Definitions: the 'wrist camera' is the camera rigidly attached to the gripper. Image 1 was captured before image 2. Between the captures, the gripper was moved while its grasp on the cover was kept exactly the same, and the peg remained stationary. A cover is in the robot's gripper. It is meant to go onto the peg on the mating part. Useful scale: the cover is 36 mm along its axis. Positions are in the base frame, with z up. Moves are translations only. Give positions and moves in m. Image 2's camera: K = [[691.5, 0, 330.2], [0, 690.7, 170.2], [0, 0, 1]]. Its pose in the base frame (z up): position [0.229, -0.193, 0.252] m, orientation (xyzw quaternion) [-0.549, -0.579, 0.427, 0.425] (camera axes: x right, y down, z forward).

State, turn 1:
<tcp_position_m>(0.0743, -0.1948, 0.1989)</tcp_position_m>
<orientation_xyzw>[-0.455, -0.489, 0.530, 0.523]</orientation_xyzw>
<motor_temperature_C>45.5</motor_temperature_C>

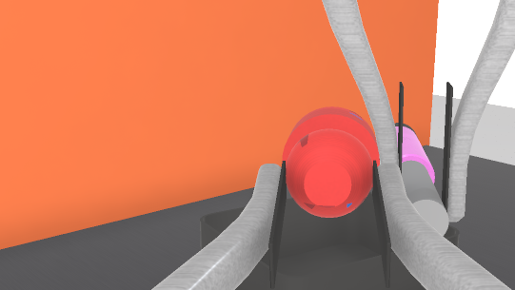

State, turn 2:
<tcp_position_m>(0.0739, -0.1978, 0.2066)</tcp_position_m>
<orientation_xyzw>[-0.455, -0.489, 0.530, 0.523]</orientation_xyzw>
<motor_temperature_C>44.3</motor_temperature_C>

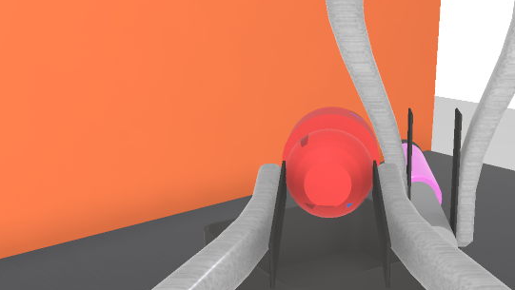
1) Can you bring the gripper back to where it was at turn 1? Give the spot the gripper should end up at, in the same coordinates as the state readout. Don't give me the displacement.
(0.0743, -0.1948, 0.1989)
